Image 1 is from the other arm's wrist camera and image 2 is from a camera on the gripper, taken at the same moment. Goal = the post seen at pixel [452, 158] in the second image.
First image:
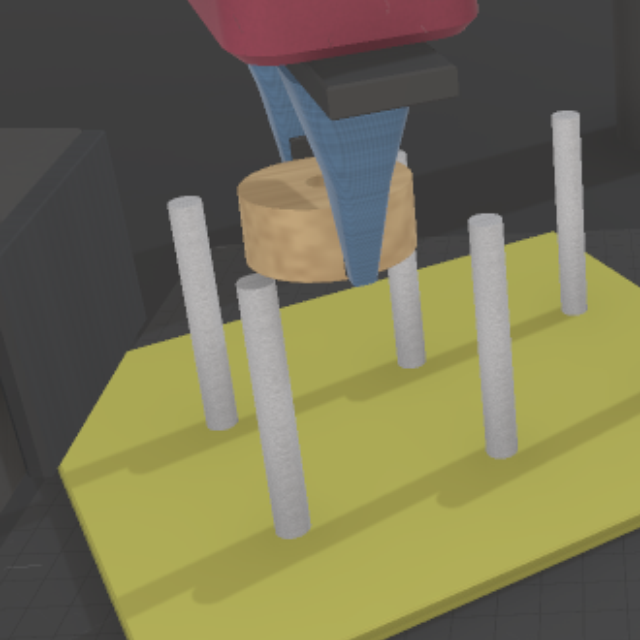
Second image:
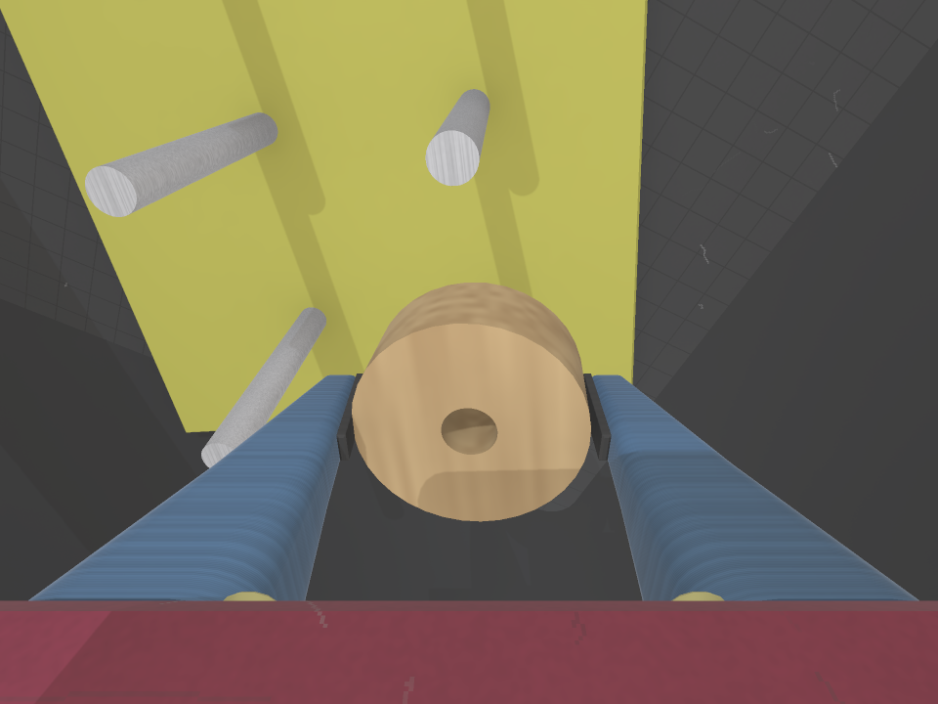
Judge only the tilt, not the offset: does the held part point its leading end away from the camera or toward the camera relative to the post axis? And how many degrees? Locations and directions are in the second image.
1° away
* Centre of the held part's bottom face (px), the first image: [332, 249]
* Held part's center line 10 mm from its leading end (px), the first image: [328, 208]
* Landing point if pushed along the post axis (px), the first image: [334, 260]
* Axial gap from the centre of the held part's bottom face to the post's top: 3 mm
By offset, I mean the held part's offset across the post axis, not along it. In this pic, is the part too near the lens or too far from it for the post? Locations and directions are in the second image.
Too far
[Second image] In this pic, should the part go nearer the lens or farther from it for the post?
Nearer
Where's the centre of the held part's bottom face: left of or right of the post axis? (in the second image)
Right
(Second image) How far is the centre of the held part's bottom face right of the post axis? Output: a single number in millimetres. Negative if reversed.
10
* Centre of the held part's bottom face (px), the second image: [477, 378]
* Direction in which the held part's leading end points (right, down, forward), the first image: [0.02, 0.94, 0.33]
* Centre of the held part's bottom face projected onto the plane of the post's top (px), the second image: [478, 370]
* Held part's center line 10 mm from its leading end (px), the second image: [473, 408]
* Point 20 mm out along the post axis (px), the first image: [479, 142]
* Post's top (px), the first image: [485, 219]
